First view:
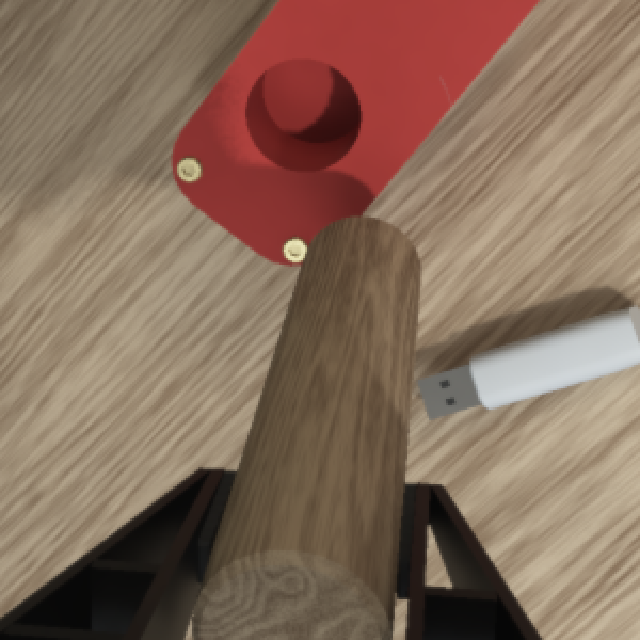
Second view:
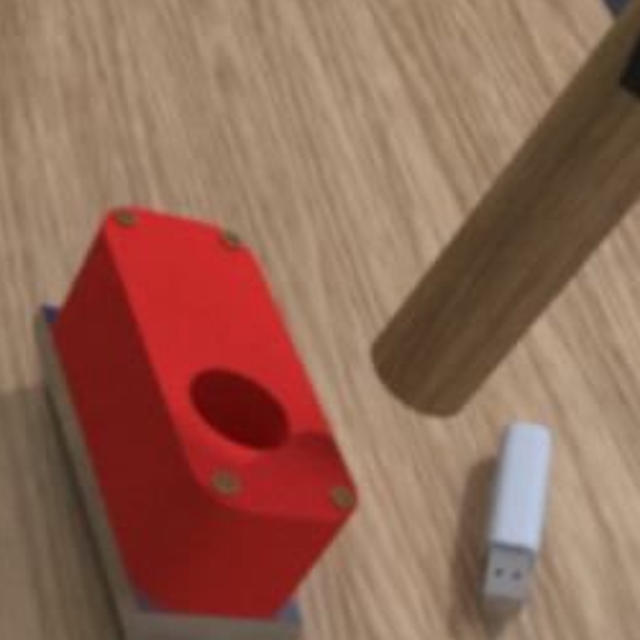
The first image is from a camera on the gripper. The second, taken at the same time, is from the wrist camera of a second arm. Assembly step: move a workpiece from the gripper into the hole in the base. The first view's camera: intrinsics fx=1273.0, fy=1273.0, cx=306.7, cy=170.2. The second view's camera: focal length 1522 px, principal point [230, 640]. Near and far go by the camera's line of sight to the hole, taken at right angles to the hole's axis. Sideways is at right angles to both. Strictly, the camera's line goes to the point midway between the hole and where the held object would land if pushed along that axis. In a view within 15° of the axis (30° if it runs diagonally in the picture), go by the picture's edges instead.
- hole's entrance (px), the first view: [303, 115]
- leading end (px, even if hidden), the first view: [362, 269]
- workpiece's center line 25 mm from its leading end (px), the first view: [349, 335]
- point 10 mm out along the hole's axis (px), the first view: [296, 129]
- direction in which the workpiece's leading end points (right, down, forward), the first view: [0.12, -0.31, 0.94]
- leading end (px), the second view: [414, 379]
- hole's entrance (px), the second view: [240, 409]
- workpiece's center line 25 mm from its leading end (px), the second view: [496, 277]
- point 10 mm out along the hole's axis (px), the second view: [264, 369]
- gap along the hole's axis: 20.9 mm
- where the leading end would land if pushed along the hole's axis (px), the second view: [357, 459]
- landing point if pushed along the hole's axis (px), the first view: [370, 230]
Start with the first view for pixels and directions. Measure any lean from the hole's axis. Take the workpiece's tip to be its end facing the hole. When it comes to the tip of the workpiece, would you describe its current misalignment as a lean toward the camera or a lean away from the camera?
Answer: Toward
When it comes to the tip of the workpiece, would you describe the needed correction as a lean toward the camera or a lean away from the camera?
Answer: Away
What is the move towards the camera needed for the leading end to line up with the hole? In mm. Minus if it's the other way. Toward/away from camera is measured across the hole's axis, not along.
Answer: 16.4
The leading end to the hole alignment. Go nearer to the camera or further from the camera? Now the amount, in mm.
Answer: 16.4 mm nearer
